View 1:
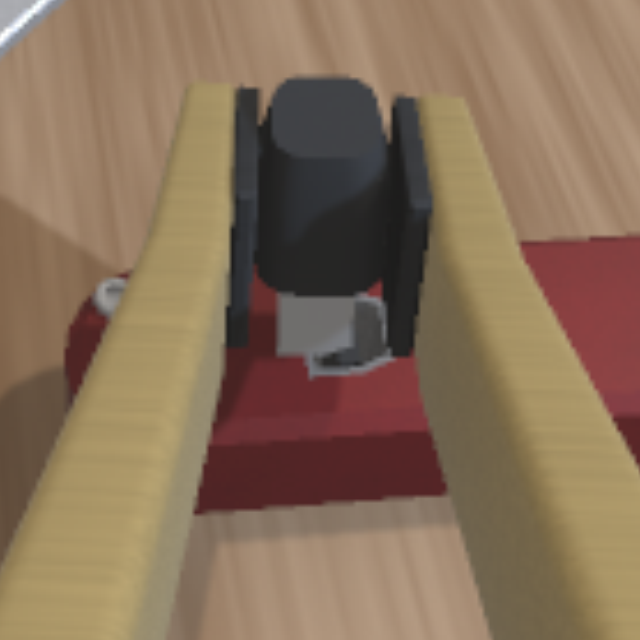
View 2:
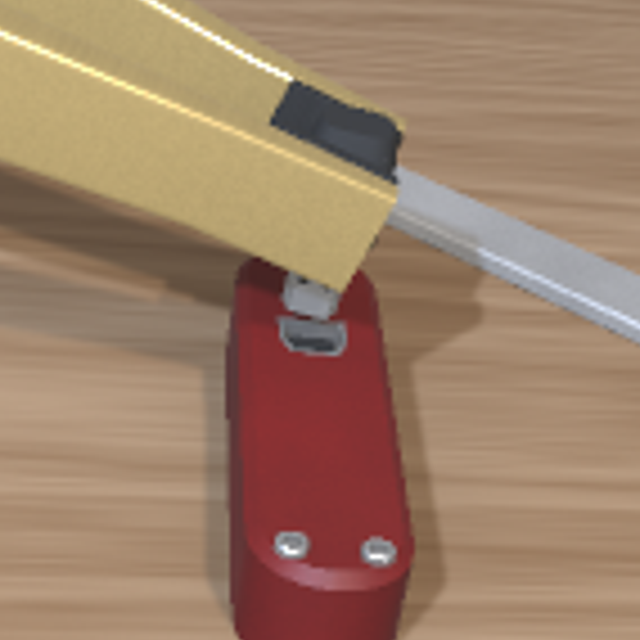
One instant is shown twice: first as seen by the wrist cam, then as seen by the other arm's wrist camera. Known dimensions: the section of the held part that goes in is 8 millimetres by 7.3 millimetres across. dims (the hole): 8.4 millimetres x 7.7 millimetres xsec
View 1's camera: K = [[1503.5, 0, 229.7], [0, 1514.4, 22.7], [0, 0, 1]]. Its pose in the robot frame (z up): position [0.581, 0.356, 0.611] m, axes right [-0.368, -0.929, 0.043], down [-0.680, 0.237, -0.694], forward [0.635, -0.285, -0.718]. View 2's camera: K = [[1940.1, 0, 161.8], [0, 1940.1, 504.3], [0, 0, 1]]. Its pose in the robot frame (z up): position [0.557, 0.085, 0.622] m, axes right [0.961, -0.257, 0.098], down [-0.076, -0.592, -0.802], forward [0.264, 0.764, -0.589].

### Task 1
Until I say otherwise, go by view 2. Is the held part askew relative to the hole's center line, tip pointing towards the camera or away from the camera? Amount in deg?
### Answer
Towards, 3°
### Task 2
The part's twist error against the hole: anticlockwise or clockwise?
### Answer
The twist error is clockwise.
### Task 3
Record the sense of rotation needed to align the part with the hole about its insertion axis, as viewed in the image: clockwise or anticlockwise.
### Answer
anticlockwise
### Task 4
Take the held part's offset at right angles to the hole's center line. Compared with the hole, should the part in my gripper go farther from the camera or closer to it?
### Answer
It should go closer to the camera.
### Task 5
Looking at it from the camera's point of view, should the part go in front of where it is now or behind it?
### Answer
front
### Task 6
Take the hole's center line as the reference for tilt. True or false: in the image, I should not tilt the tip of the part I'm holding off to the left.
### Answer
True
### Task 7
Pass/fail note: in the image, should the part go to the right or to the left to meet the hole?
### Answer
To the right
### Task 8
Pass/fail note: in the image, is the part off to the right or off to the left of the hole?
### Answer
Off to the left
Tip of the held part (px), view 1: [313, 324]
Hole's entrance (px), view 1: [346, 331]
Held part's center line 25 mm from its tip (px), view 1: [323, 148]
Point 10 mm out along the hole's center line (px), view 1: [356, 275]
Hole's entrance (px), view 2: [313, 336]
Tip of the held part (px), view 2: [309, 304]
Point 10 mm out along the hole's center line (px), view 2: [323, 276]
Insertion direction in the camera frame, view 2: [-0.10, 0.80, 0.59]
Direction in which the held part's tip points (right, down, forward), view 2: [-0.19, 0.81, 0.55]
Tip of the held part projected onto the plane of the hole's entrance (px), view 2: [306, 322]
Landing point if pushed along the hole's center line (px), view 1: [311, 341]
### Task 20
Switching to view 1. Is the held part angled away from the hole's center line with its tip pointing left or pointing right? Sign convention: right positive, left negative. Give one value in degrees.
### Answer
4
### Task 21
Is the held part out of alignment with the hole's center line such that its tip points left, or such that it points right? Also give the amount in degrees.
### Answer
Right, 4°
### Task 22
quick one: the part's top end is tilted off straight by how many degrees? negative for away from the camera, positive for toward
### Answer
-5°
